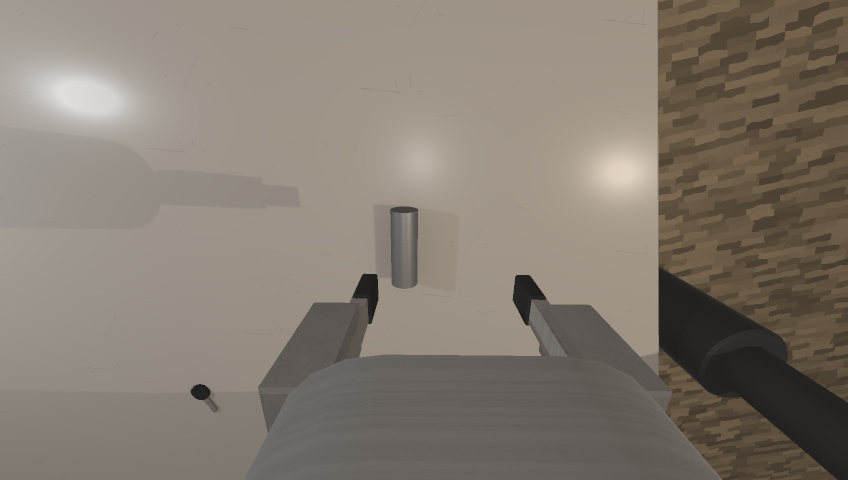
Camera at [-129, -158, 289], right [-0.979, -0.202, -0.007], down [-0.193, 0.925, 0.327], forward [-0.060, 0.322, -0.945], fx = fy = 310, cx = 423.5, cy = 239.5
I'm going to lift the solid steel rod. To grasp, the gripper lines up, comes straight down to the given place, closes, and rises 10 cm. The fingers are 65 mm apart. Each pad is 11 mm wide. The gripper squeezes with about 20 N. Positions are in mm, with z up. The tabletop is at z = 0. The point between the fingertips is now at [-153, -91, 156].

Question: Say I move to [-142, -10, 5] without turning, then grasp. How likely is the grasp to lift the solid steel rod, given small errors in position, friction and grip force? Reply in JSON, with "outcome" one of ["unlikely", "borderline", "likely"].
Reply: {"outcome": "unlikely"}
